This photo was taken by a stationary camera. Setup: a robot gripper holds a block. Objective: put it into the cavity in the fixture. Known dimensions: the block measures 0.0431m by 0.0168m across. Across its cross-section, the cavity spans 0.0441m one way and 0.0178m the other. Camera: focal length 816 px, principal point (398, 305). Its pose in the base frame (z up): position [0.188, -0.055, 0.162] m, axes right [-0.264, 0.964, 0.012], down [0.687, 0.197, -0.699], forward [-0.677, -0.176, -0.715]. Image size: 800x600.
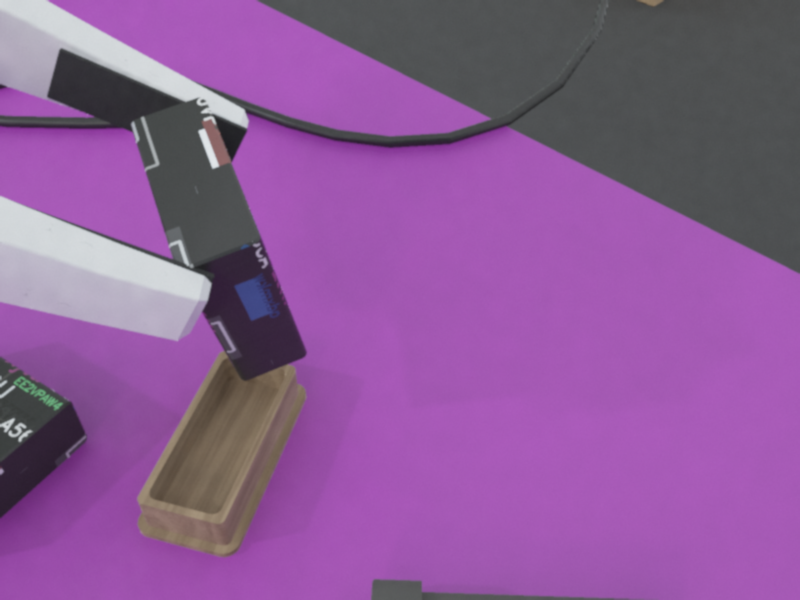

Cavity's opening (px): (221, 429)
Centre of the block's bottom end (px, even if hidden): (250, 300)
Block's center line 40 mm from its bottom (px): (202, 199)
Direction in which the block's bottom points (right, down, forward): [0.10, 0.52, 0.85]
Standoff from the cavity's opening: 19.1 mm
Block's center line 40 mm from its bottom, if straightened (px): (228, 168)
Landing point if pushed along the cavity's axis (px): (258, 350)
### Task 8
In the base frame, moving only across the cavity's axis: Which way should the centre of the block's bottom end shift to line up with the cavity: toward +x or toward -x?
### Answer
+x
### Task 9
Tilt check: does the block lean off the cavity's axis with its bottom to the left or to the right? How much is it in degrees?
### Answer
Right, 9°
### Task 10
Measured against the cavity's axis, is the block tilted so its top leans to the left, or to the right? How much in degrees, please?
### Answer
Left, 9°
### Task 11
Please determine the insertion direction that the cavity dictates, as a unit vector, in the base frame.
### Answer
[0.00, 0.00, -1.00]
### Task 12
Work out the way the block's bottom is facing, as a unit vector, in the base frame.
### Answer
[-0.24, 0.04, -0.97]
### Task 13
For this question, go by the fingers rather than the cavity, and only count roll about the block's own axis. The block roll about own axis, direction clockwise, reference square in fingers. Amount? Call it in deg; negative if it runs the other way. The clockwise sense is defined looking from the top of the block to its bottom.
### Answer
-21
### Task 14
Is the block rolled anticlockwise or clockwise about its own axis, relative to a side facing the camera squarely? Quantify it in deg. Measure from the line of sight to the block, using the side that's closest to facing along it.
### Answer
Clockwise, 4°
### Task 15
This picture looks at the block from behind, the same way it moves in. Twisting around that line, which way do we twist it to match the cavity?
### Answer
Clockwise.
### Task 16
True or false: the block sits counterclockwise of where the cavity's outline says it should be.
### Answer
True.
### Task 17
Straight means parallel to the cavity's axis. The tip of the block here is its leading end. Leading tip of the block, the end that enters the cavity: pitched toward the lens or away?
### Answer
Away
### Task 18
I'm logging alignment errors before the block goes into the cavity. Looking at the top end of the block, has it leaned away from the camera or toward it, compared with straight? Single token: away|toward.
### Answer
toward
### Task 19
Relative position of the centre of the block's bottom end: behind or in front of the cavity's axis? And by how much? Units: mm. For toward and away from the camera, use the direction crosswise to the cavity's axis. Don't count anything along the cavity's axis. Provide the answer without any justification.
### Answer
Behind, 22.9 mm
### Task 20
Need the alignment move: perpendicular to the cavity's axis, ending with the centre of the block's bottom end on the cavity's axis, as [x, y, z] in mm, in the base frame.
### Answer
[26.2, 1.1, 0.0]
